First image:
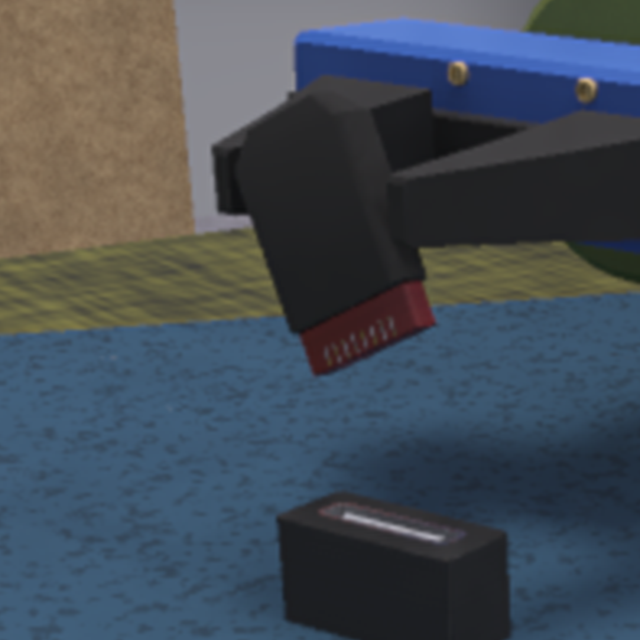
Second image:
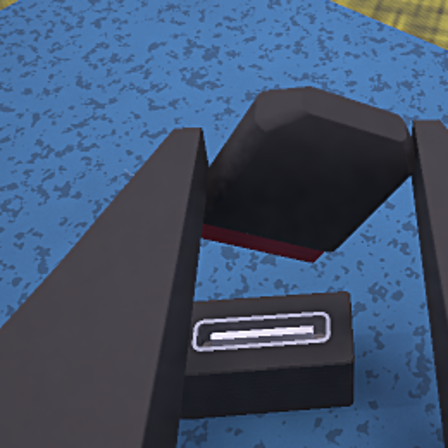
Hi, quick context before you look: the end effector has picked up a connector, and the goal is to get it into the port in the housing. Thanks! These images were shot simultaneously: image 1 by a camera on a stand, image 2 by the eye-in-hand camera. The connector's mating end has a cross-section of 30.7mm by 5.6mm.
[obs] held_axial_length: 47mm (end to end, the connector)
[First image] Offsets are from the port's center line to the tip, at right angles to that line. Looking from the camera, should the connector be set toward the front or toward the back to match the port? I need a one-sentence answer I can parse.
It should be set toward the back.
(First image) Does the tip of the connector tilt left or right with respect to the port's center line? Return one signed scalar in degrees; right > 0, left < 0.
15.5
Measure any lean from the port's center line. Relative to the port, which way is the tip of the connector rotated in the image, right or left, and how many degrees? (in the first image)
Right, 15.5 degrees
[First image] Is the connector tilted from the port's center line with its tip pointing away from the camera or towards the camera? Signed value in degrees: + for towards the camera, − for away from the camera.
23.8
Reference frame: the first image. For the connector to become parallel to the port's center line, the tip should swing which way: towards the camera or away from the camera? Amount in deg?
away, 23.8°
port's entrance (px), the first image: x=391, y=523
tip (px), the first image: x=374, y=351
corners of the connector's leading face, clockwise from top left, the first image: x=311, y=378, x=418, y=327, x=439, y=324, x=332, y=374
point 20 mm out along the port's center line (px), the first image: x=385, y=425
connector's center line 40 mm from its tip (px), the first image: x=303, y=149
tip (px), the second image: x=251, y=238
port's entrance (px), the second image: x=262, y=331
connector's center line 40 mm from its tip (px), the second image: x=336, y=136
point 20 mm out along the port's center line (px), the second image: x=256, y=284
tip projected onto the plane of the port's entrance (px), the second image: x=262, y=324
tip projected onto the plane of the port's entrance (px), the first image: x=385, y=525
